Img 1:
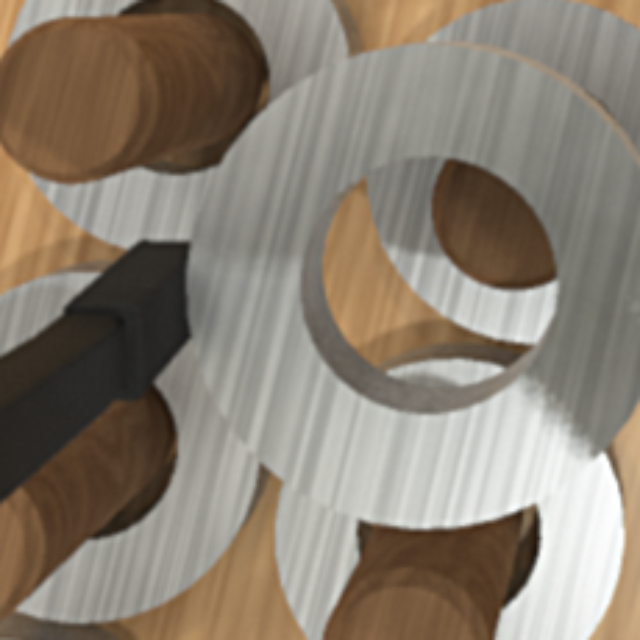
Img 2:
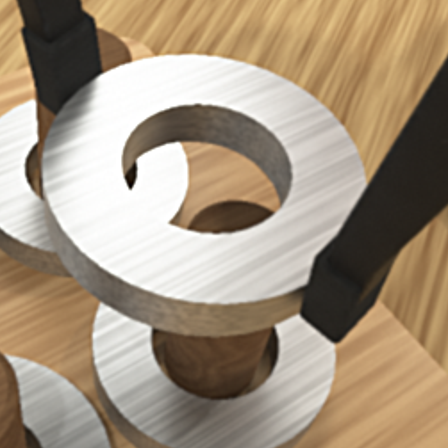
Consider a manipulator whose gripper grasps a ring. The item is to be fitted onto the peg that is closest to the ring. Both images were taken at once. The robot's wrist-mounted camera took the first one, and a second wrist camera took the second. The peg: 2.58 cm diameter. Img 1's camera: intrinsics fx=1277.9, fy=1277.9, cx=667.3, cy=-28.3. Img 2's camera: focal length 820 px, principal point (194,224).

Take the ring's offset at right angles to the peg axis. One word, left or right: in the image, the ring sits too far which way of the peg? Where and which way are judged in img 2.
left
